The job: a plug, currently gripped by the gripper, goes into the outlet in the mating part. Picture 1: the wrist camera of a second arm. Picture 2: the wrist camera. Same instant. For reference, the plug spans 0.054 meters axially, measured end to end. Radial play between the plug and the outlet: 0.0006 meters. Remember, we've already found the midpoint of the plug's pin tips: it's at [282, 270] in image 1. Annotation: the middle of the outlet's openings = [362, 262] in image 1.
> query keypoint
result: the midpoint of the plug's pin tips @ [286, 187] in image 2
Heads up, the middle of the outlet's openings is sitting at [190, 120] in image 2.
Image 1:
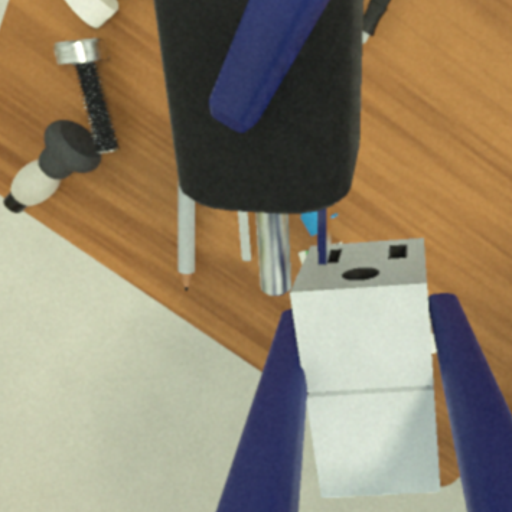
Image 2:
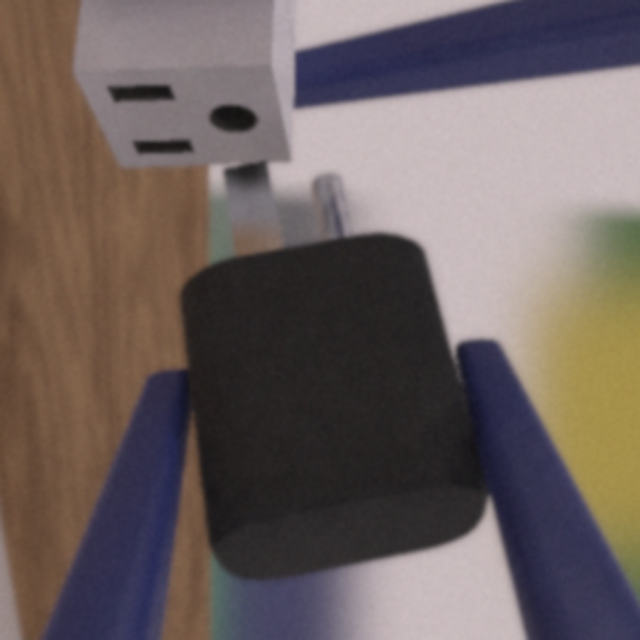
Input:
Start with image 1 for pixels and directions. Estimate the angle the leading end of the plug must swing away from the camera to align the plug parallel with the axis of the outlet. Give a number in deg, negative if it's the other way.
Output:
-12

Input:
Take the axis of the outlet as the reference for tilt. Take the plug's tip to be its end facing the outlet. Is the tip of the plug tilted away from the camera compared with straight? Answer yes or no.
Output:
yes

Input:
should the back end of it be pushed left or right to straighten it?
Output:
left

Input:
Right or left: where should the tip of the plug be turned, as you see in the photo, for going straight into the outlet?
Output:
right

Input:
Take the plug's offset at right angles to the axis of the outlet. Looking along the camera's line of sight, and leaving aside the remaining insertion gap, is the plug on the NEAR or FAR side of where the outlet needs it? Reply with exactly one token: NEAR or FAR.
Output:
NEAR

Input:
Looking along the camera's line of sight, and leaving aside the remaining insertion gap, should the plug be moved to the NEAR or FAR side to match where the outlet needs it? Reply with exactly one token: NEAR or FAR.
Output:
FAR
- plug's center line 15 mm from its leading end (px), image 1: [278, 185]
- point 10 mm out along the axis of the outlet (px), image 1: [357, 209]
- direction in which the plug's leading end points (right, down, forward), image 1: [-0.05, 0.82, 0.56]
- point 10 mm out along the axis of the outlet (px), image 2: [186, 184]
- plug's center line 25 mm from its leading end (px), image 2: [314, 332]
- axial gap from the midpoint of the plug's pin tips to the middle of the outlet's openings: 3.7 mm
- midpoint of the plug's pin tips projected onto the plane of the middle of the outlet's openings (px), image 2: [287, 165]
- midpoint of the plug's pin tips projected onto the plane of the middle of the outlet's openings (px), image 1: [285, 291]

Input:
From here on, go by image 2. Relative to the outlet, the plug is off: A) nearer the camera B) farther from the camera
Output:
B

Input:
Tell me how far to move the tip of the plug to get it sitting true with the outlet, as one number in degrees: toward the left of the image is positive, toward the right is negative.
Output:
-9°

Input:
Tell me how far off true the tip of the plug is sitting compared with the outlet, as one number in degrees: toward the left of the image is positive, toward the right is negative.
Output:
9°
